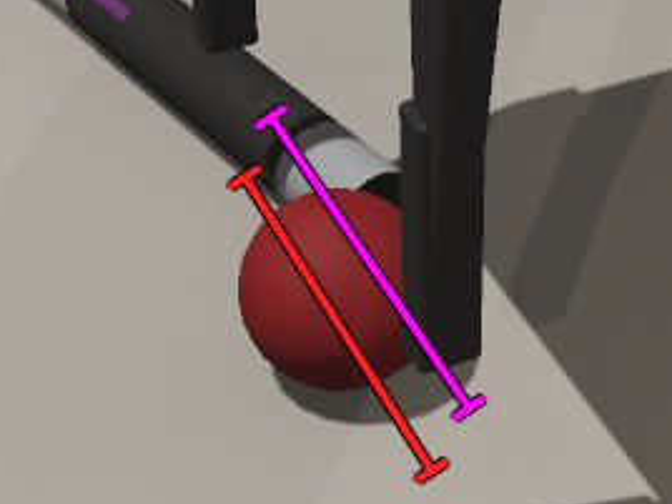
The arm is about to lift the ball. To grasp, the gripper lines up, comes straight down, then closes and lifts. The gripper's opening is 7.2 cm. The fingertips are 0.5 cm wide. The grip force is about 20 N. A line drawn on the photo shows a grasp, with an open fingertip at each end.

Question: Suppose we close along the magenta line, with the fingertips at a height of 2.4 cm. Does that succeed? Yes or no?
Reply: No
